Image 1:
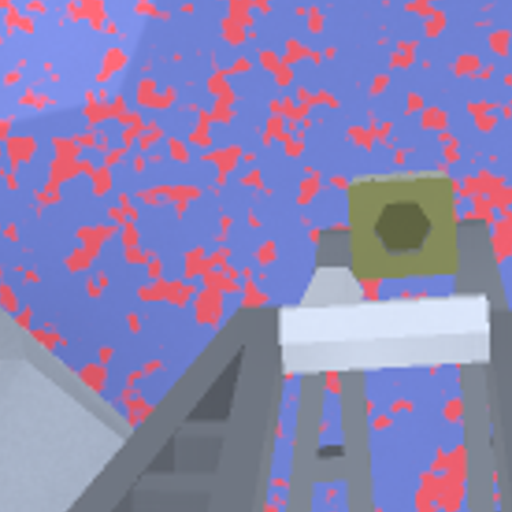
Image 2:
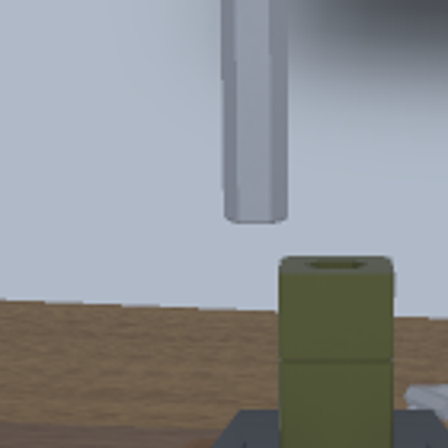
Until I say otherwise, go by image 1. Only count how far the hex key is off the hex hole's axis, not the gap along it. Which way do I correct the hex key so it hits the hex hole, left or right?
right

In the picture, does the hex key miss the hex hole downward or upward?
It misses downward in the picture.
